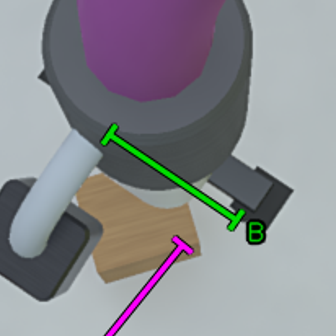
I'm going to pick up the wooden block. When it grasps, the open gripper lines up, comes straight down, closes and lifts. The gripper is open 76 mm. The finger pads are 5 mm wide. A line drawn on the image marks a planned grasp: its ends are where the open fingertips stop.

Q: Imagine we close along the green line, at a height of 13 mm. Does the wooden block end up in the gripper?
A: No
